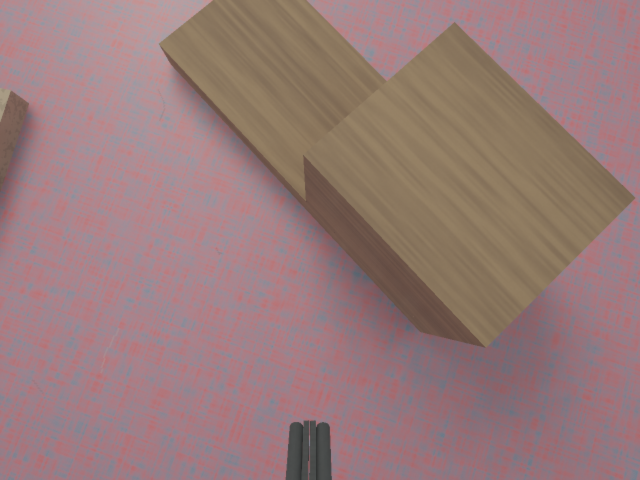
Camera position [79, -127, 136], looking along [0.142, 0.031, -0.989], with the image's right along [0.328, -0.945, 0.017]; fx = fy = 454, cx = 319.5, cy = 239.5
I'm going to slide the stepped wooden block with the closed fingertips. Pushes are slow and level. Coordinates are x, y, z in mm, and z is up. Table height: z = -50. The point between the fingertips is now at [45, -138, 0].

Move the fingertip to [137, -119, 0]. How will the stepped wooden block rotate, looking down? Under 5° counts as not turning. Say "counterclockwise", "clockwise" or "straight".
clockwise

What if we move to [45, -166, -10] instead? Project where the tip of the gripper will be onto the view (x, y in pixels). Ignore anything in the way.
[397, 454]

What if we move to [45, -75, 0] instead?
[105, 358]
